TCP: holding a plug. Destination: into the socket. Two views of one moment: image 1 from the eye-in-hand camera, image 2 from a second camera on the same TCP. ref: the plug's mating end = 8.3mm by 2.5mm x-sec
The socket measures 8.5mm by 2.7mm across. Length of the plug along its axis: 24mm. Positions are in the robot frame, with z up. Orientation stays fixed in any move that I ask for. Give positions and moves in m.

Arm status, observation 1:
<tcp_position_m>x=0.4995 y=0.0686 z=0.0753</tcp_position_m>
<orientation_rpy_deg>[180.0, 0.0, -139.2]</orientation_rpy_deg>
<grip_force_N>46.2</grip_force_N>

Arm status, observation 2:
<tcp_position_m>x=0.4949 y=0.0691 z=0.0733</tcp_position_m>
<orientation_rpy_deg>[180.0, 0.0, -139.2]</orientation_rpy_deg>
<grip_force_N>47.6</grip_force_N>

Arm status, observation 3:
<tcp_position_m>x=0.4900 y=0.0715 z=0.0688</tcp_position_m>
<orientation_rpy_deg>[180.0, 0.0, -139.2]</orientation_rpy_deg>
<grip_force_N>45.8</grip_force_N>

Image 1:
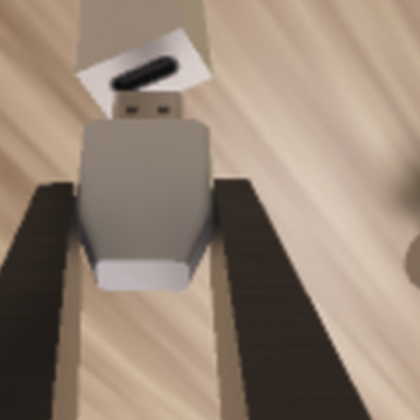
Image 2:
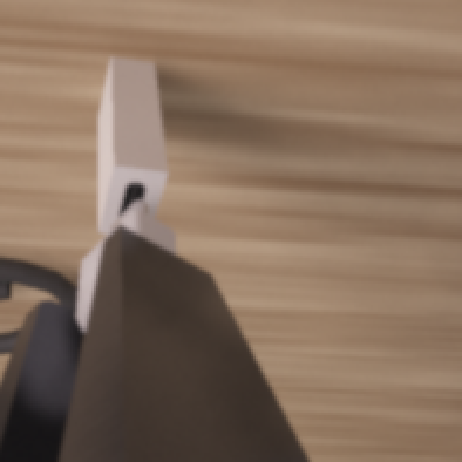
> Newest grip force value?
45.8 N
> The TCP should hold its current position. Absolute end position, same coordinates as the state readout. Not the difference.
x=0.4900 y=0.0715 z=0.0688
